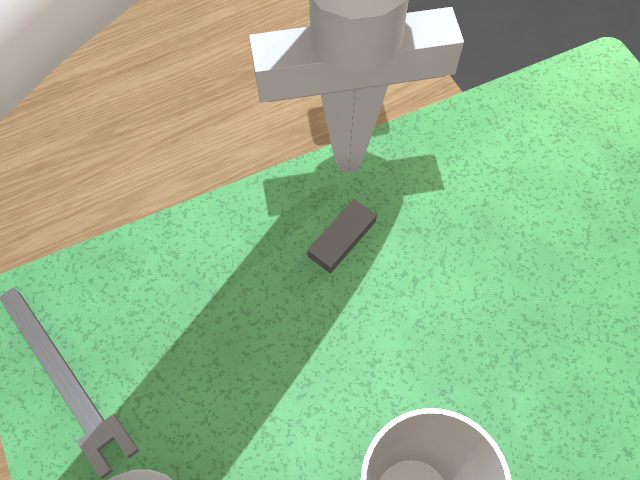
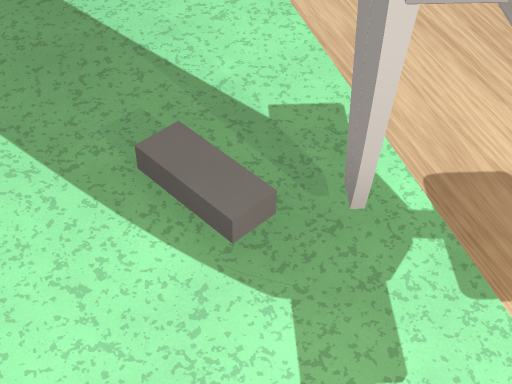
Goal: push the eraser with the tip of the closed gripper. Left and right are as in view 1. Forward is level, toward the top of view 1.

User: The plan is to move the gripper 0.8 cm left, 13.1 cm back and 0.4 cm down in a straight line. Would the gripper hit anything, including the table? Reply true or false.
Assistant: true
